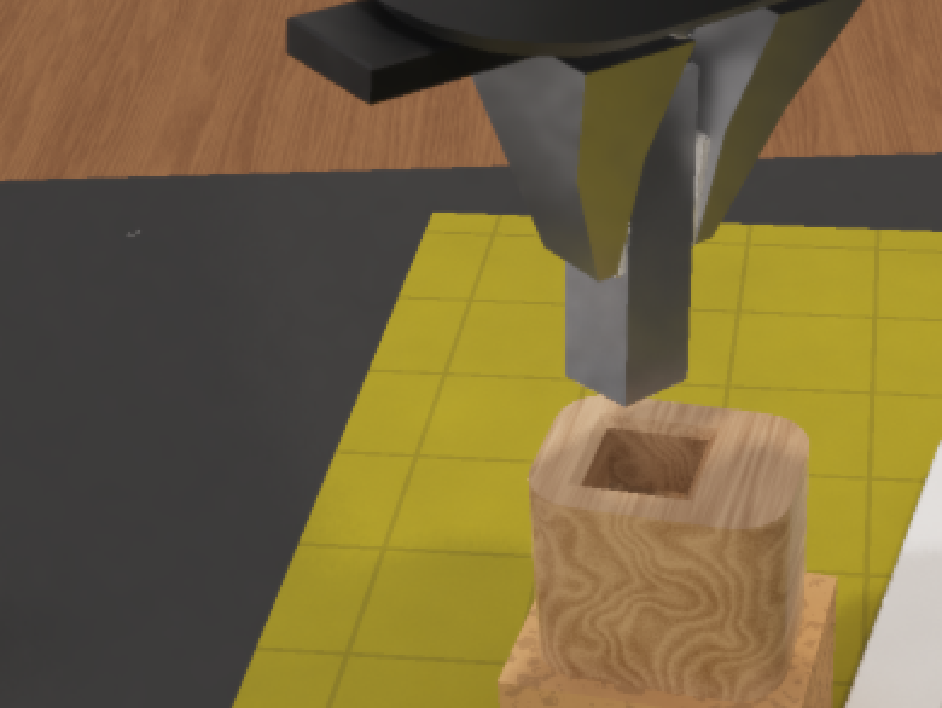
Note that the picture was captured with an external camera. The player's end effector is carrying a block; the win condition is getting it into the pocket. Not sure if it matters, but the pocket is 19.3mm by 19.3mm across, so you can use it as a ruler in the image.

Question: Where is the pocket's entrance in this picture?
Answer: [645, 455]
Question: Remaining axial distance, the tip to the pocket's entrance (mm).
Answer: 17.0 mm
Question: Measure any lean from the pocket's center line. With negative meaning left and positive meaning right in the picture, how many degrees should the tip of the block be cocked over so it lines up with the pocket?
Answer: 2°
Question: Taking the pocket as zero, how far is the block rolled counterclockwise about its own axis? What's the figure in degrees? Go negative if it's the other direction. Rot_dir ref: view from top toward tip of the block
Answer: -31
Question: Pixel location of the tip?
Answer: [626, 381]
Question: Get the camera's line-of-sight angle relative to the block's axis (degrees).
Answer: 62
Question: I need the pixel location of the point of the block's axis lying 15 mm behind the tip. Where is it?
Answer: [627, 304]
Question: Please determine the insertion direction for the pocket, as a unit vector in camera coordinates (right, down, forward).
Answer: [0.02, 0.83, 0.55]
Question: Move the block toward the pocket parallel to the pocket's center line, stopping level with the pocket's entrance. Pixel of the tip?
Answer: [628, 460]
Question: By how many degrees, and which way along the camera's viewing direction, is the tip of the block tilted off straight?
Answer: 5° toward the camera
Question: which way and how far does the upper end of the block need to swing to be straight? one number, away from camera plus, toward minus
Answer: -5°
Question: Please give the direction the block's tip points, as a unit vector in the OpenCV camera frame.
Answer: [-0.02, 0.88, 0.47]
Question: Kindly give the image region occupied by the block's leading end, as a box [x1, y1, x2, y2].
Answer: [571, 355, 681, 407]
